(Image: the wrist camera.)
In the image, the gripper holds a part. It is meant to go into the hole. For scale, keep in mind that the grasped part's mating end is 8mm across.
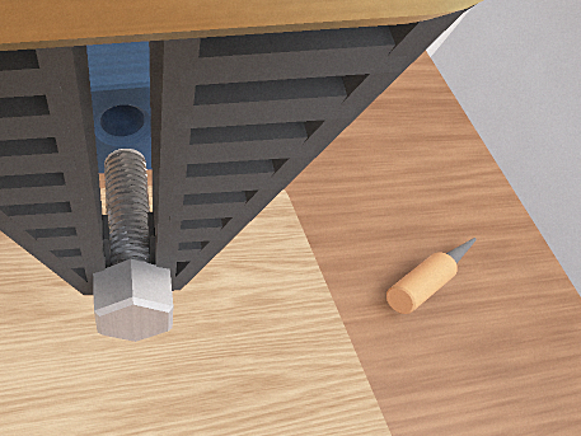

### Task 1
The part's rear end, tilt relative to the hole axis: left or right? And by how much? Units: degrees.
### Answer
Left, 1.2°

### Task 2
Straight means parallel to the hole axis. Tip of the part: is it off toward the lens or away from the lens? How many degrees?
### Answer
Away from the lens, 2.1°

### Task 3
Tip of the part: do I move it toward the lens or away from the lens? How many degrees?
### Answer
Toward the lens, 2.1°

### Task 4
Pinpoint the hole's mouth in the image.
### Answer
(122, 126)

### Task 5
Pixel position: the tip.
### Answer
(125, 162)

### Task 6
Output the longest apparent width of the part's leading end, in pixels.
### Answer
41 px

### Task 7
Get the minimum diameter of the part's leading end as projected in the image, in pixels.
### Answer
28 px

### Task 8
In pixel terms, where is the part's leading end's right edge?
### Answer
(145, 160)

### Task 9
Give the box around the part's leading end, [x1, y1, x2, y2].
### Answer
[104, 147, 145, 175]

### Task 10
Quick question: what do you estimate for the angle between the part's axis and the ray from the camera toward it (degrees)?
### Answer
47.7°

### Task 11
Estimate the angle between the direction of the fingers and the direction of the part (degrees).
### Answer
90.0°

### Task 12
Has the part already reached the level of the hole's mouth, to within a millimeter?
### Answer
No

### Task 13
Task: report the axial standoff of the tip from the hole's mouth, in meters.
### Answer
0.0089 m

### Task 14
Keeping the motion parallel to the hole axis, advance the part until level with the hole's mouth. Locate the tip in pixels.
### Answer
(121, 126)

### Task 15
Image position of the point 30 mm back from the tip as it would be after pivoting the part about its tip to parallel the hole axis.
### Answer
(137, 302)

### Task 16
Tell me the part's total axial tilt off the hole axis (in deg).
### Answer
2.4°

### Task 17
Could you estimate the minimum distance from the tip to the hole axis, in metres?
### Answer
0.0002 m
